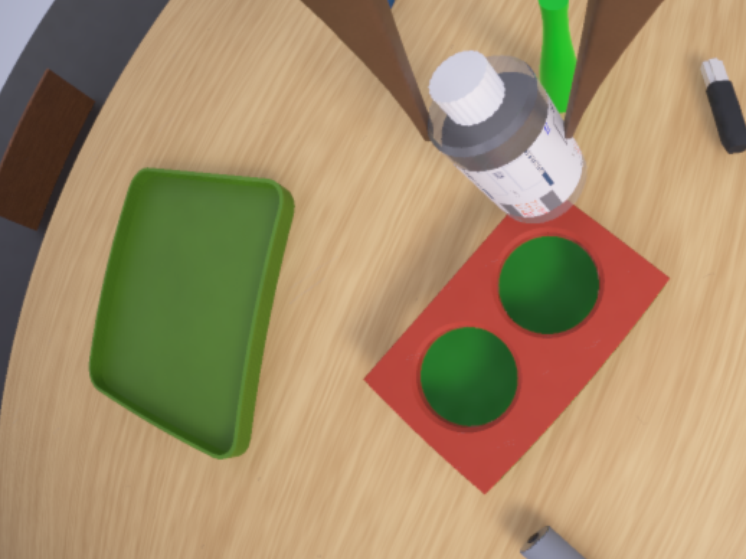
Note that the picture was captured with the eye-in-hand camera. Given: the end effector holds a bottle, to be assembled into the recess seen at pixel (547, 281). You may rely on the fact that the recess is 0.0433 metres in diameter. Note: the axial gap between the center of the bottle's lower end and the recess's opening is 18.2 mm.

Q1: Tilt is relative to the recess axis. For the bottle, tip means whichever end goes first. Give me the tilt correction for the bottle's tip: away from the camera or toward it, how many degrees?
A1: Away from the camera, 10°
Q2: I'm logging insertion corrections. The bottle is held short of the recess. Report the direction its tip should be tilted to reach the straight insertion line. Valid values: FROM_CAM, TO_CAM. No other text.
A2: FROM_CAM
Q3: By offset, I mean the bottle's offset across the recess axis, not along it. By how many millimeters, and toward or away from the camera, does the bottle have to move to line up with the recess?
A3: 37.2 mm toward the camera.
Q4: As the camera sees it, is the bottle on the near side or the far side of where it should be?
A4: the far side
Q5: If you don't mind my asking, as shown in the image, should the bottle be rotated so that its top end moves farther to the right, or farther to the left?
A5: Its top end should move 16° farther to the right.
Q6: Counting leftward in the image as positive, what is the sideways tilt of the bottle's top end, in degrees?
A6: 16°
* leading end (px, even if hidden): [541, 180]
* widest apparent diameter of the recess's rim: 104 px
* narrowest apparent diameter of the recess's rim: 102 px
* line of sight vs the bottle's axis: 35°
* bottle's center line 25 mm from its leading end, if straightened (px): [536, 153]
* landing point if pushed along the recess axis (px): [544, 195]
